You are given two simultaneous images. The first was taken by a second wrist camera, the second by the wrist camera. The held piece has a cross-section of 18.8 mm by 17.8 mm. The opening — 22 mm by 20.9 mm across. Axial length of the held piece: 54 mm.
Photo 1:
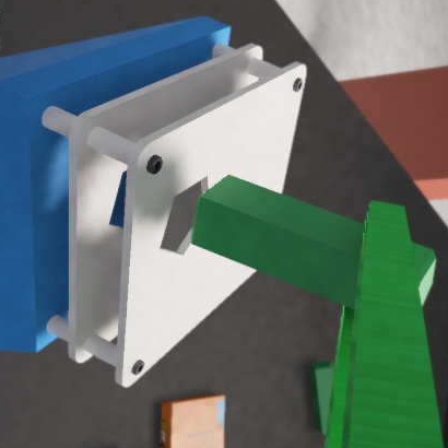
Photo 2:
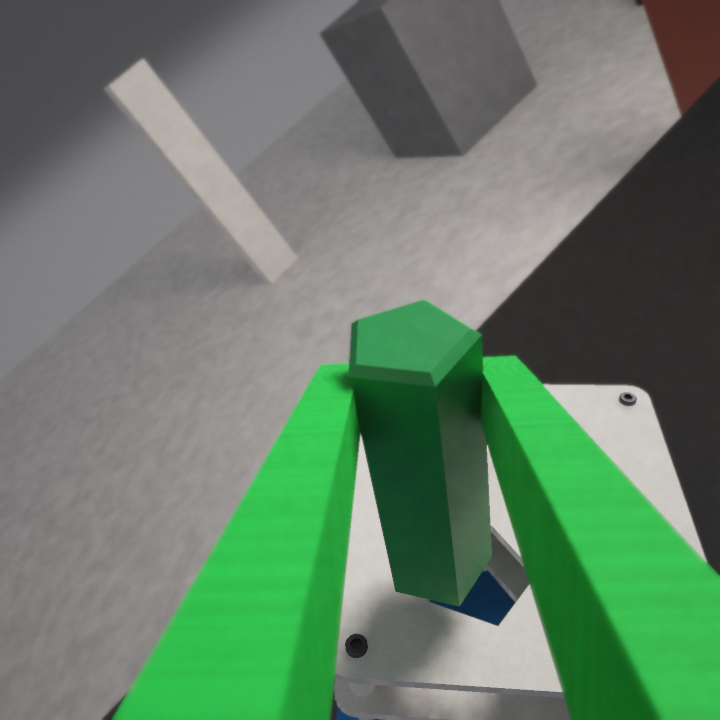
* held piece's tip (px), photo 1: (210, 212)
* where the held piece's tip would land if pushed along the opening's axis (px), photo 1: (181, 198)

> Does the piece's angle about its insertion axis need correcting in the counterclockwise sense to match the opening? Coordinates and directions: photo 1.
No.

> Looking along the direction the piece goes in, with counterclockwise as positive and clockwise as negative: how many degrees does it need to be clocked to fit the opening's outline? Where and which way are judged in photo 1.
-5°

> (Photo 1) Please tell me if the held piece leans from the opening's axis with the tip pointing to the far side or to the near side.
far side

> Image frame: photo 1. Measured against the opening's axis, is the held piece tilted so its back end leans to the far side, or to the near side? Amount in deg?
near side, 3 degrees

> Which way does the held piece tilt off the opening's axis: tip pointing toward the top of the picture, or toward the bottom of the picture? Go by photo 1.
down

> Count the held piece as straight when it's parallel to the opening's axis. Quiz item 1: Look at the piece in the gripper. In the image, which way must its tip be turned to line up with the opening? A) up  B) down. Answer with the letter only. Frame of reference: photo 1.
A
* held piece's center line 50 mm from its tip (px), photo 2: (410, 357)
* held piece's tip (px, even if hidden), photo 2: (438, 563)
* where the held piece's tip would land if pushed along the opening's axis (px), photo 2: (438, 587)

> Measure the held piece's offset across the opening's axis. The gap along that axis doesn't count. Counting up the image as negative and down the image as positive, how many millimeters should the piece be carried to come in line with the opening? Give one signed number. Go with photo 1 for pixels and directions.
+3.6 mm
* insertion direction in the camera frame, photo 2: [0.08, 0.77, 0.63]
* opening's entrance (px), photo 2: (476, 571)
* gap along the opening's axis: 7.9 mm
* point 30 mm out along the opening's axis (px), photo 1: (294, 268)

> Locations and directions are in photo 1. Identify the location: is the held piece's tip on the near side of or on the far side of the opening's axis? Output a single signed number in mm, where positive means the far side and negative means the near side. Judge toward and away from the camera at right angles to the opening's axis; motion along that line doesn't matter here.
-7.4
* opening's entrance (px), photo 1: (187, 218)
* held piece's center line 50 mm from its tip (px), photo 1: (406, 287)
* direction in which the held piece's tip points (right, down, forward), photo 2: [0.15, 0.77, 0.62]

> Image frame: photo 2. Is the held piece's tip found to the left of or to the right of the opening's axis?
left

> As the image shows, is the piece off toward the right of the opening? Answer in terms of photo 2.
No
